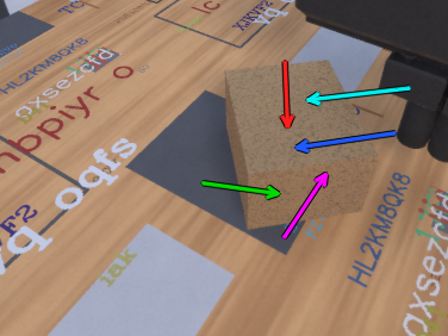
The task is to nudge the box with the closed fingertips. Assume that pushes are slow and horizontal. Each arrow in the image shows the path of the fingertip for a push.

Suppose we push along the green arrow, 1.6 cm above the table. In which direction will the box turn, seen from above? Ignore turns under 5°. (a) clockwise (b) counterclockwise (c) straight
b
